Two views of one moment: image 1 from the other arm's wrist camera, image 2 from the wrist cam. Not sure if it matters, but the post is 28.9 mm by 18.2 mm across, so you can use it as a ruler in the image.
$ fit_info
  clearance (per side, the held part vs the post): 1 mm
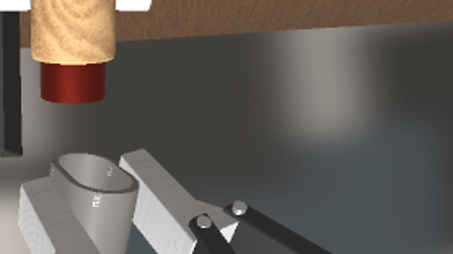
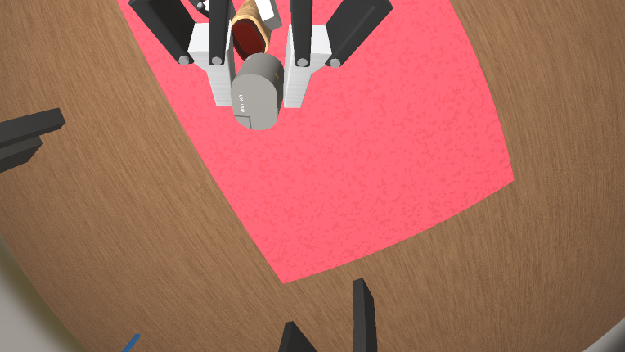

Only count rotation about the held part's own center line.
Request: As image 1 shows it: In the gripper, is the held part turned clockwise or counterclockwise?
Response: clockwise
